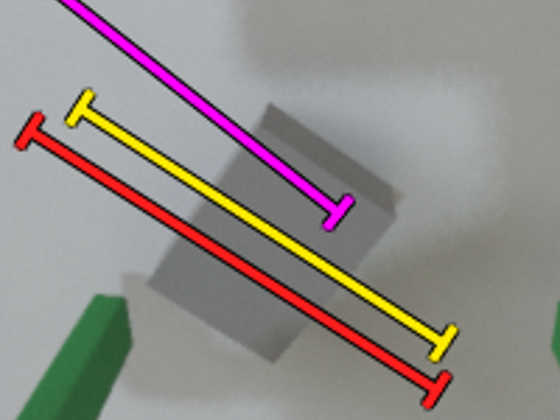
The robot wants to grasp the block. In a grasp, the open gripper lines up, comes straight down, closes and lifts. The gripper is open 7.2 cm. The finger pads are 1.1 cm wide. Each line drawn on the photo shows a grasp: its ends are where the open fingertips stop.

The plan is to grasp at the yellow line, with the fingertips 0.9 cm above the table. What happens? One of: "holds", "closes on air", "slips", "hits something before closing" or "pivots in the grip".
holds
